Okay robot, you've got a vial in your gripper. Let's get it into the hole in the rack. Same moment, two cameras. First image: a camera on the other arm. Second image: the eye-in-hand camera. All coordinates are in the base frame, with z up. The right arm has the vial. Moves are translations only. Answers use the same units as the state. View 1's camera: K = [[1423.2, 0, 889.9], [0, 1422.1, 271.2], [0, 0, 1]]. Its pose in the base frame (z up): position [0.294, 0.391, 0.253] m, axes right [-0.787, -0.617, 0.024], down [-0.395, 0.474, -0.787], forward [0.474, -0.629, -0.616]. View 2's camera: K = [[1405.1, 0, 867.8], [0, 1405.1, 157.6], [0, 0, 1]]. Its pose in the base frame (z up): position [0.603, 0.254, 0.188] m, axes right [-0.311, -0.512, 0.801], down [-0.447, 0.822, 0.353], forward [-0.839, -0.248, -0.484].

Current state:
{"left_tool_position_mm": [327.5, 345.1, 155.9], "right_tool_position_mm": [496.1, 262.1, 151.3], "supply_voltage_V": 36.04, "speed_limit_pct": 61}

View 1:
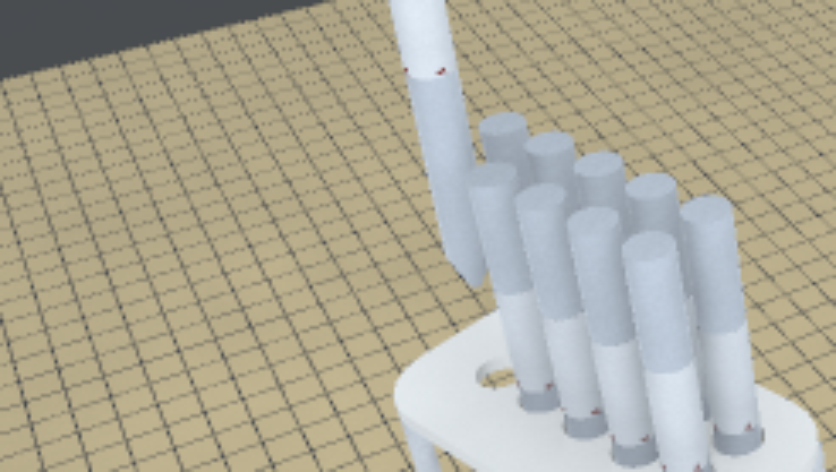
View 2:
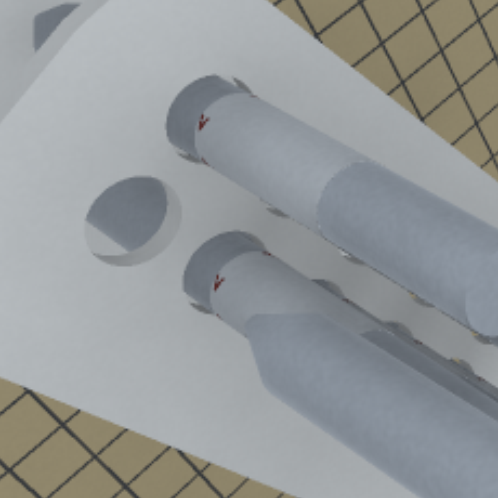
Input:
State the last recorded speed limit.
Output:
61%
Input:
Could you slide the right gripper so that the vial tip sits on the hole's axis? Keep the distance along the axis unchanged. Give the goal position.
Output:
[498.2, 260.5, 151.1]
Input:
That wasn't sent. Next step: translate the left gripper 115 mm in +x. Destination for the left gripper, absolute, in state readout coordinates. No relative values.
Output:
[442.5, 345.1, 155.9]
